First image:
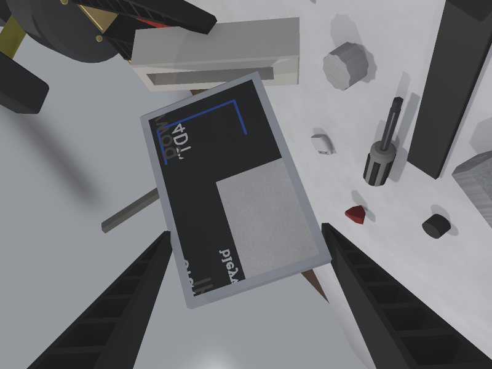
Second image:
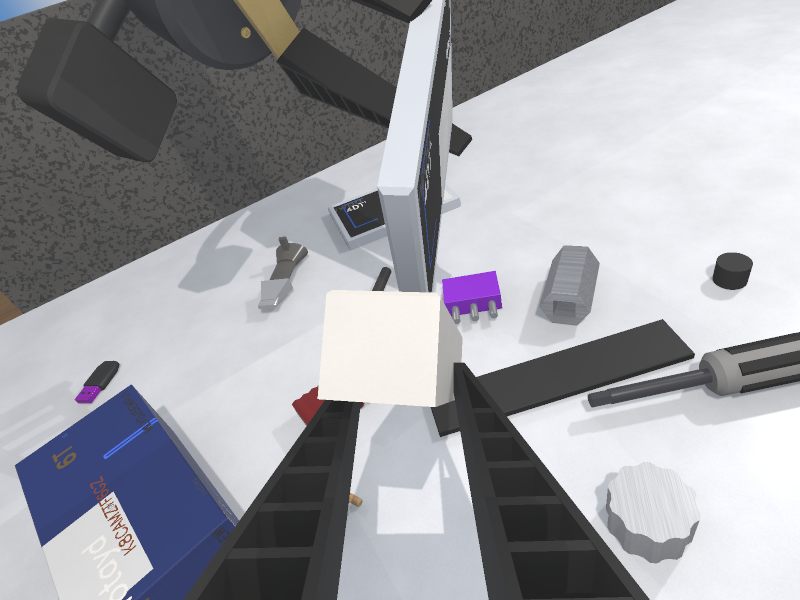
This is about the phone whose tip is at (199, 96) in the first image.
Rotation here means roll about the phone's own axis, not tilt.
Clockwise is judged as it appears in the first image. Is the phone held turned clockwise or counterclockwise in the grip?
counterclockwise
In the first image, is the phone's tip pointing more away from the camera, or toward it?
away
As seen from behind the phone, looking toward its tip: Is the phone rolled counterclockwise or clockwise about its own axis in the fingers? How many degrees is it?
counterclockwise, 9°
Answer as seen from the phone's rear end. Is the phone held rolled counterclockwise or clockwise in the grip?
counterclockwise
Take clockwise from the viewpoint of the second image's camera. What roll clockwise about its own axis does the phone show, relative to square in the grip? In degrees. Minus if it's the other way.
+9
